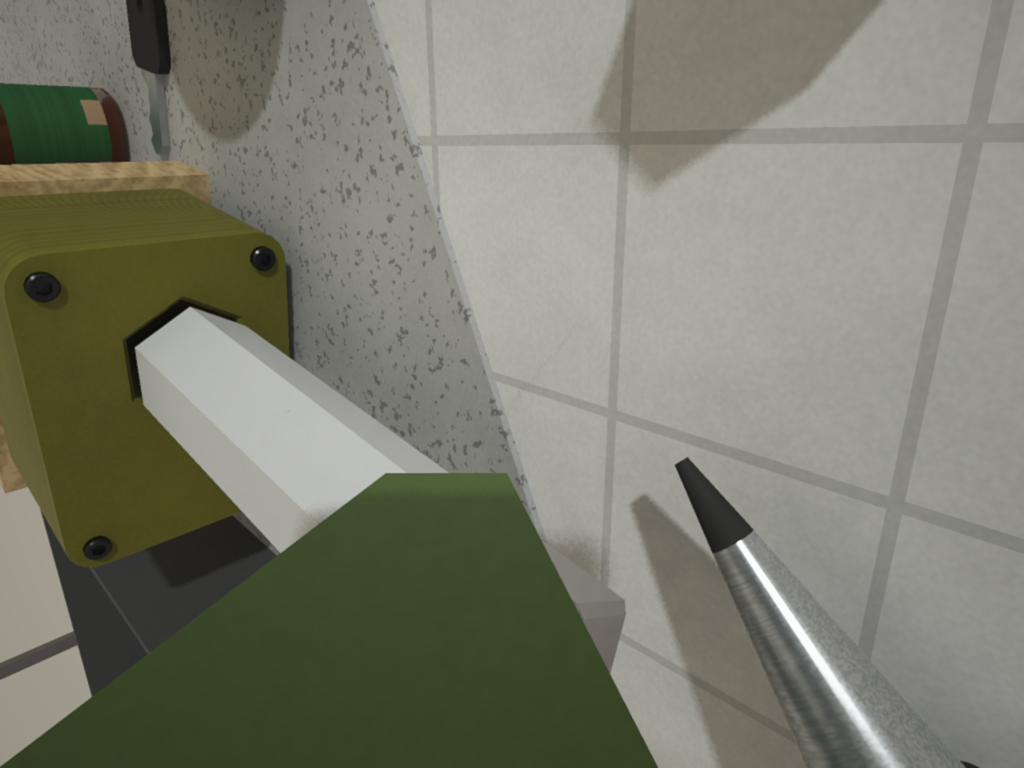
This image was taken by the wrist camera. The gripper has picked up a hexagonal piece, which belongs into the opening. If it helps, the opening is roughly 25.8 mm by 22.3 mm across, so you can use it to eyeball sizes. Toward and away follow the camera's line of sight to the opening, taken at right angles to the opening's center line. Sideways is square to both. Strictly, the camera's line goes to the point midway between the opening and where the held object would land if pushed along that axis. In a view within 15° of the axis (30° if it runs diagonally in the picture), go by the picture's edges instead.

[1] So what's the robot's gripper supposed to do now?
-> It's lined up and straight, so push it straight in.
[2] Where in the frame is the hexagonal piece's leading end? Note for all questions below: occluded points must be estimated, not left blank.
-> (193, 362)
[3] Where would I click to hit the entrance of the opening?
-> (189, 358)
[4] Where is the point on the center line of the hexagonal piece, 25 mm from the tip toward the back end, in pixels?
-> (250, 411)
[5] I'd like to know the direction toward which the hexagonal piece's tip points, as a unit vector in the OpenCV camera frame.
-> [-0.71, -0.39, 0.59]
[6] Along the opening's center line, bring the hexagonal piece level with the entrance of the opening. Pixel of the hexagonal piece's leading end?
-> (189, 358)
